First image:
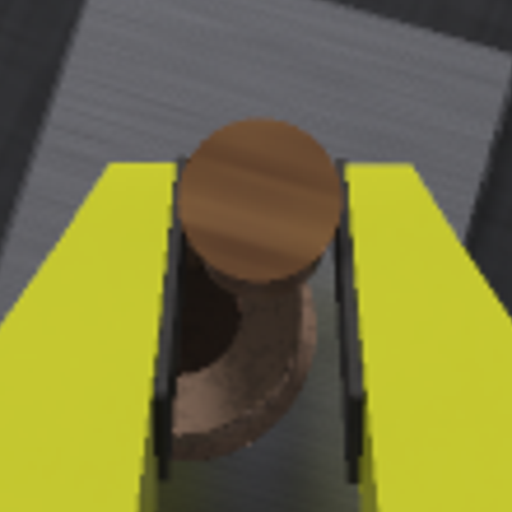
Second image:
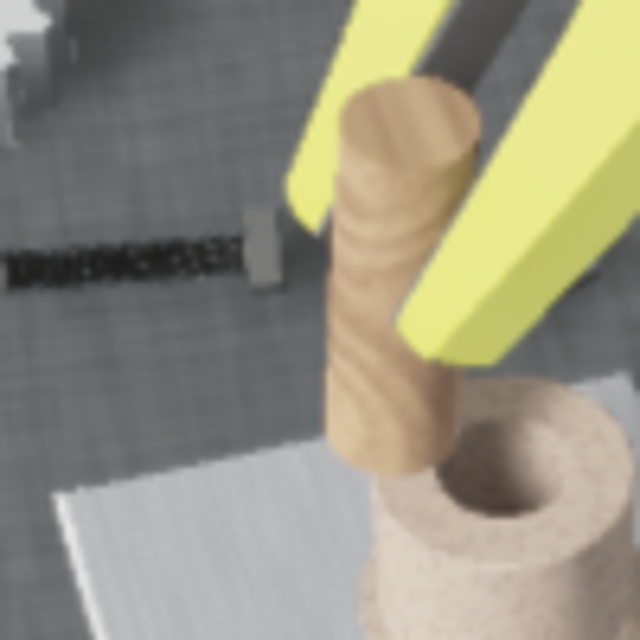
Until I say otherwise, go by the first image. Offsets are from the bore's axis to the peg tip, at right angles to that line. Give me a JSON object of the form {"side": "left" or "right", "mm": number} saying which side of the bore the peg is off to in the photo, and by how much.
{"side": "right", "mm": 9.5}
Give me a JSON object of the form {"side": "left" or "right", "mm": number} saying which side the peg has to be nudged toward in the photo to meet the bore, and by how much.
{"side": "left", "mm": 9.5}
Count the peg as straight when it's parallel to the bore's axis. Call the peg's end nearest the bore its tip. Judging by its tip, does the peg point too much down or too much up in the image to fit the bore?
up
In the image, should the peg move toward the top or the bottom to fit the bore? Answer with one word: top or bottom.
bottom
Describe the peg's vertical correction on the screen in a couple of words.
Move it down
